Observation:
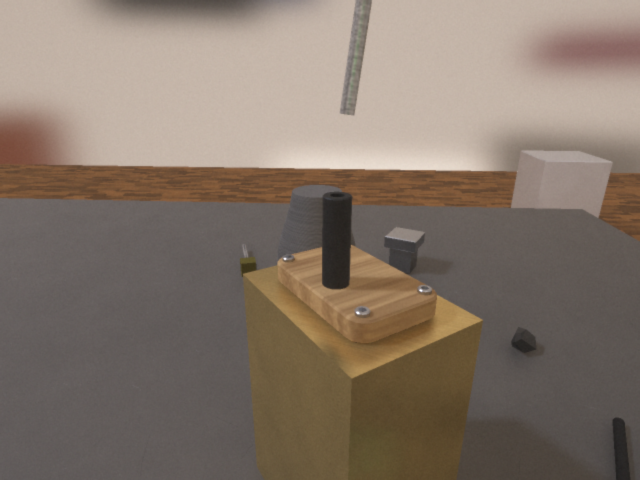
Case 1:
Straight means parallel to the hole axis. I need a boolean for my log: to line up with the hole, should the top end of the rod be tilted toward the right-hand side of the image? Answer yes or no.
no
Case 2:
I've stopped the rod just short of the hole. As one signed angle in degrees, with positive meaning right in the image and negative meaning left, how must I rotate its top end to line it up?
-7°
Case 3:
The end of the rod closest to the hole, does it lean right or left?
It leans left.
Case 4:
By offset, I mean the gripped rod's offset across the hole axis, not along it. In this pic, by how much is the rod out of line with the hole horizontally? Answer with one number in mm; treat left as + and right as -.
-3 mm
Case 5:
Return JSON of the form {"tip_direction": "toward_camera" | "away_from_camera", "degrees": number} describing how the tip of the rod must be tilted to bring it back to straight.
{"tip_direction": "away_from_camera", "degrees": 4}
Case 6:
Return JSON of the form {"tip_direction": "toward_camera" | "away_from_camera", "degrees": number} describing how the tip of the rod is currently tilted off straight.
{"tip_direction": "toward_camera", "degrees": 4}
